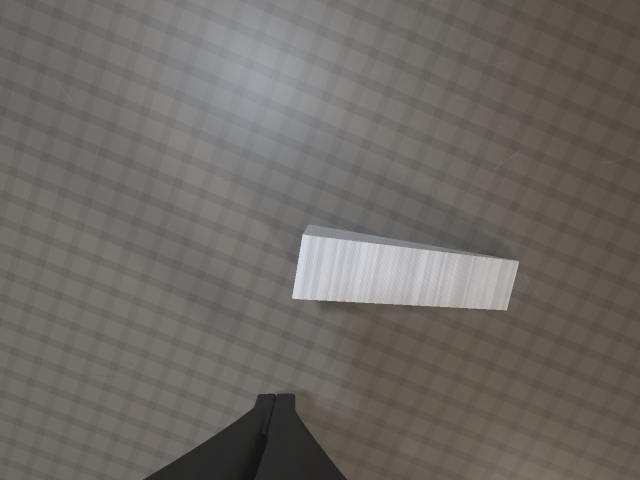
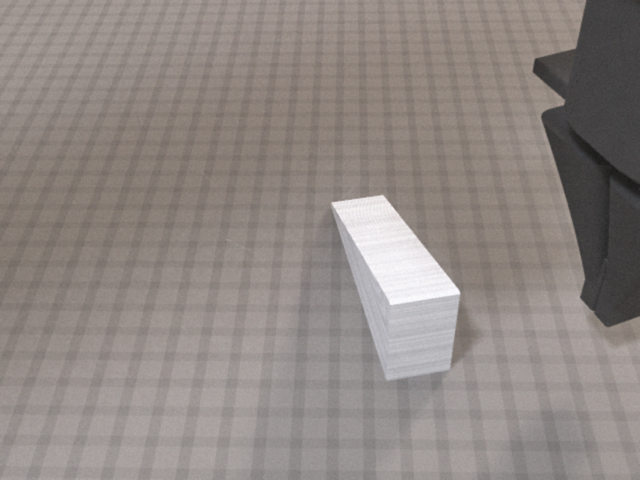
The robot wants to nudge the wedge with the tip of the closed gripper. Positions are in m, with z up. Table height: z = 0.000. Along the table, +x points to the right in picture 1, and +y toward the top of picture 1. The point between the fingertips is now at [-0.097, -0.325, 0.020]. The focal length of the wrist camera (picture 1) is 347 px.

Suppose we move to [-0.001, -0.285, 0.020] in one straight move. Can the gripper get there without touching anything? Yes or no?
Yes
